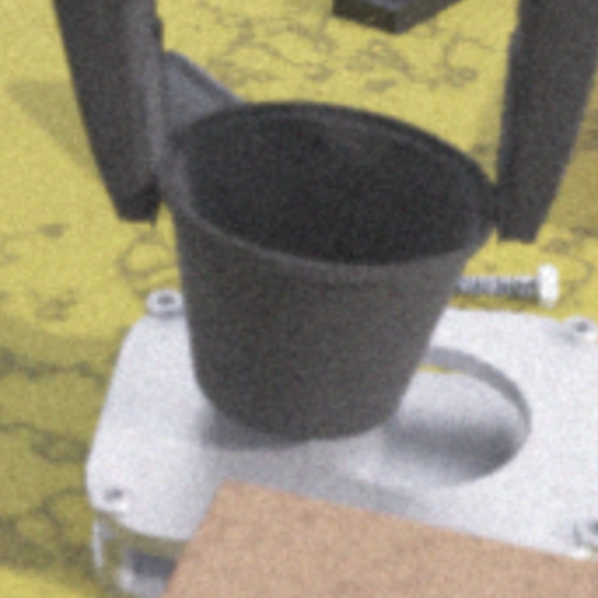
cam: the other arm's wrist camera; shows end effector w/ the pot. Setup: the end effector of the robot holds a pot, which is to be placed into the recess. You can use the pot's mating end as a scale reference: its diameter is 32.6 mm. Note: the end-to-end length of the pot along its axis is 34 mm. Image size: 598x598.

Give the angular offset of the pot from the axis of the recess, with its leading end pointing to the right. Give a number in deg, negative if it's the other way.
-6

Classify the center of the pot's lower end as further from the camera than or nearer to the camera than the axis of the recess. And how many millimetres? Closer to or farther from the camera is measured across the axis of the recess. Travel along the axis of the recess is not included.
2 mm further
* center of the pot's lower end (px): [298, 374]
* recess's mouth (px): [415, 411]
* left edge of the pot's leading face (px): [192, 359]
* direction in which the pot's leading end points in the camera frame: [-0.12, 0.80, 0.59]
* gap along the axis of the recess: 4 mm
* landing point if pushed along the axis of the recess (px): [298, 397]
